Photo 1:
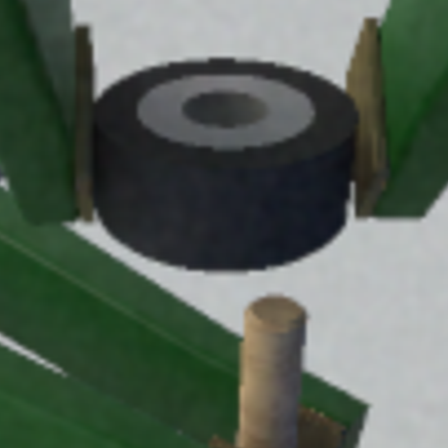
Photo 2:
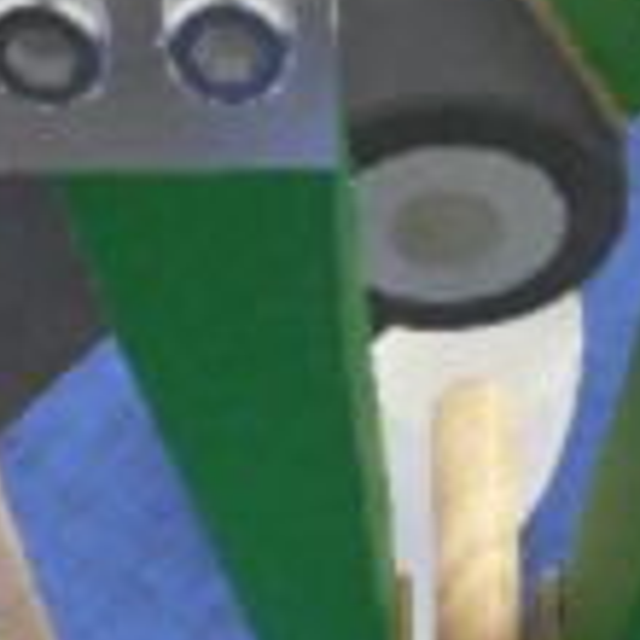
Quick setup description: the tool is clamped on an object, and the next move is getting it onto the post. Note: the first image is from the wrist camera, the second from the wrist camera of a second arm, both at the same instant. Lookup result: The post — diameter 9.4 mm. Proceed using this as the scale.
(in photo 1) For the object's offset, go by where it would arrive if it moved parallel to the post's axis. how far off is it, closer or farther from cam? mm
farther, 8.6 mm
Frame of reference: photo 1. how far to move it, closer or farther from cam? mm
closer, 8.6 mm
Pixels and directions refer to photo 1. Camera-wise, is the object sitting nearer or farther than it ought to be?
farther
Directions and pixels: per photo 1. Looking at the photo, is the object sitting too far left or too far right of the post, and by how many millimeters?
Too far left, 8.9 mm
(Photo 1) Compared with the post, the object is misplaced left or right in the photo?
Left
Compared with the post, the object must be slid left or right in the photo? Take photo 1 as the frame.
Right
